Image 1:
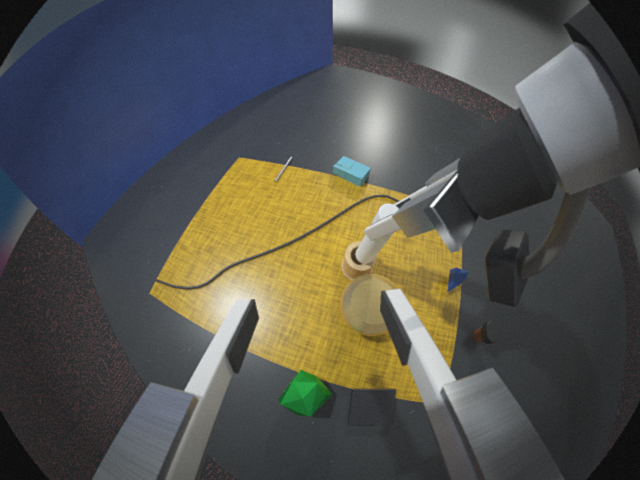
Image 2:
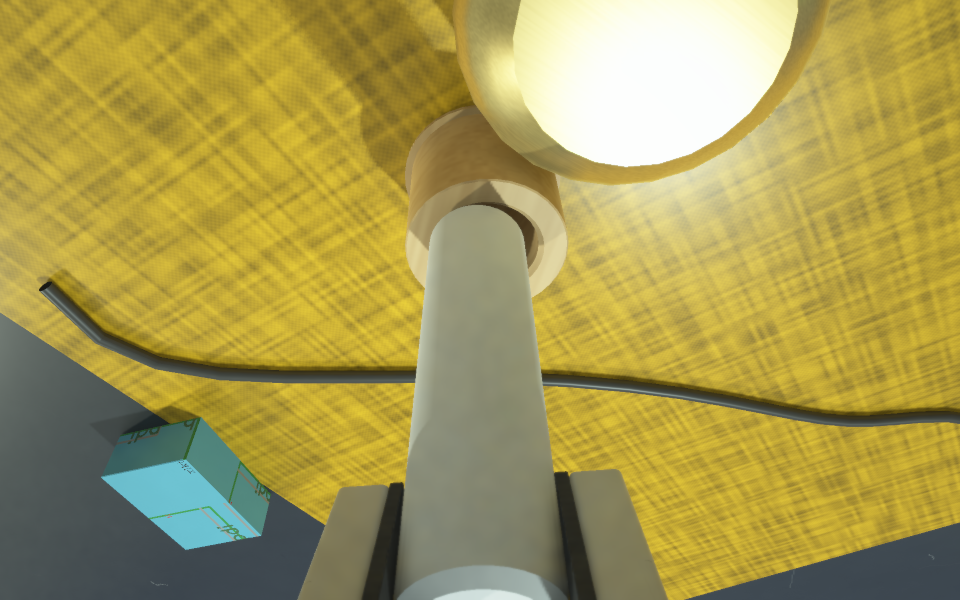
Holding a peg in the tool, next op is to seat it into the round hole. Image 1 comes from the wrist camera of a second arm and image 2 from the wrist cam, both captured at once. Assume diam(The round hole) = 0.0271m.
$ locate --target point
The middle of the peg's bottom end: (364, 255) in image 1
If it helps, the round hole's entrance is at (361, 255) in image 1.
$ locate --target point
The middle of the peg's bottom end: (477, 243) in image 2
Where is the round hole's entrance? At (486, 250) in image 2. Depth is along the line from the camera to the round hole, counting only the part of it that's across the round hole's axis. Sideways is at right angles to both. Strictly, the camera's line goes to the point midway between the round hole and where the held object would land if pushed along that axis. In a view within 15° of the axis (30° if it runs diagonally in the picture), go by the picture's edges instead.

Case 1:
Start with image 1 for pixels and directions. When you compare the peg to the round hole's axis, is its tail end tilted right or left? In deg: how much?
right, 6.3°

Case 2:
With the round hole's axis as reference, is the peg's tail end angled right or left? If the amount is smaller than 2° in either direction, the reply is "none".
right
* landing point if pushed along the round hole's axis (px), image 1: (364, 255)
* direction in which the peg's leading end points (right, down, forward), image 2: [-0.01, -0.57, 0.82]

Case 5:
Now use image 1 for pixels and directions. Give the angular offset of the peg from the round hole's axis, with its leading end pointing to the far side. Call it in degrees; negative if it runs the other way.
2.4

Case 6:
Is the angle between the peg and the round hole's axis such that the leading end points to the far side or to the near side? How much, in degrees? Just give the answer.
far side, 2.4°
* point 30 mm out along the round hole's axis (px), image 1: (364, 244)
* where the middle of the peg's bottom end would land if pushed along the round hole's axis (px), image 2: (476, 240)
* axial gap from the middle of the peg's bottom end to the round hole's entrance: 1.3 mm
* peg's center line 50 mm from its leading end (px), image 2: (478, 372)
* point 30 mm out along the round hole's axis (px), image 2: (491, 330)
